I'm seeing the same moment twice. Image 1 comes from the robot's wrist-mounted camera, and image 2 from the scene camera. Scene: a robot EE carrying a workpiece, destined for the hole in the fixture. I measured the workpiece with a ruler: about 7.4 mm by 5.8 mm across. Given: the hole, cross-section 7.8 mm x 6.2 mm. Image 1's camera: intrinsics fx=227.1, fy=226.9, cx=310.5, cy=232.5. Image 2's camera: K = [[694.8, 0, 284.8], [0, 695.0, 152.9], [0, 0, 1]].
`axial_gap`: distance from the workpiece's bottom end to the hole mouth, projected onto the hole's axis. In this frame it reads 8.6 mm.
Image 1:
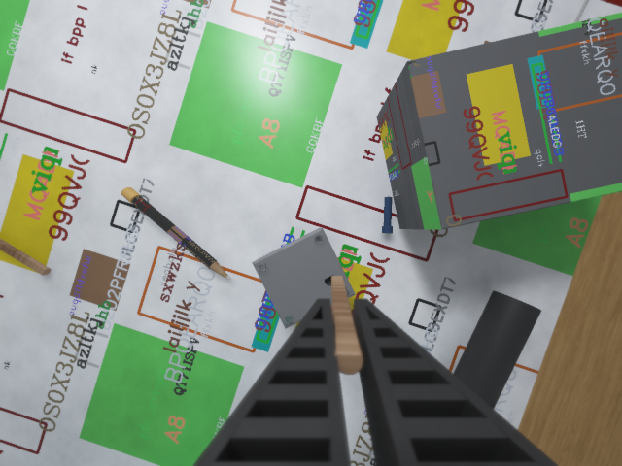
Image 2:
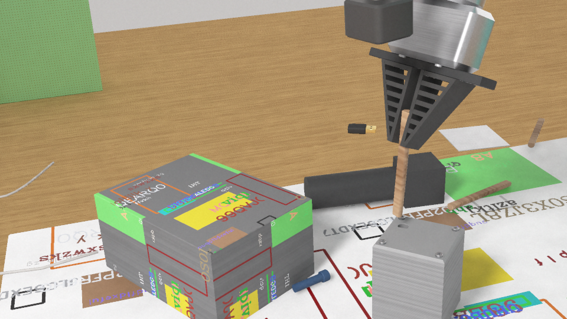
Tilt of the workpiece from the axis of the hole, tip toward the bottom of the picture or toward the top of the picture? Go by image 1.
up
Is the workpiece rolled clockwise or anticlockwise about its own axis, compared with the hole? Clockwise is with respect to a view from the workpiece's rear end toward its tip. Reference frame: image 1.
clockwise
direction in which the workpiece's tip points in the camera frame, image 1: [0.08, -0.05, 1.00]
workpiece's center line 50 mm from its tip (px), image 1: (341, 311)
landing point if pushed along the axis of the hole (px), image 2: (397, 225)
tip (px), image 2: (397, 215)
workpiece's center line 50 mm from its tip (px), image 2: (403, 153)
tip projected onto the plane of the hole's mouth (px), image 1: (335, 276)
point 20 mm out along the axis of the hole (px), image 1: (332, 288)
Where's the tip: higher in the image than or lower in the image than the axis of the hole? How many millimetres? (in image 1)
higher, 2.8 mm
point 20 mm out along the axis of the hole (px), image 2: (403, 202)
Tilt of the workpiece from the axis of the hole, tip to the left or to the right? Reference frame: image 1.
right
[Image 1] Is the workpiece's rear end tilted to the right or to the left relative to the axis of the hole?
left
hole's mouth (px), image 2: (403, 226)
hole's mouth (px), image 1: (330, 280)
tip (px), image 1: (337, 279)
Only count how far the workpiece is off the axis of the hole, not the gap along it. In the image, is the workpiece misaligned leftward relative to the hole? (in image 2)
Yes
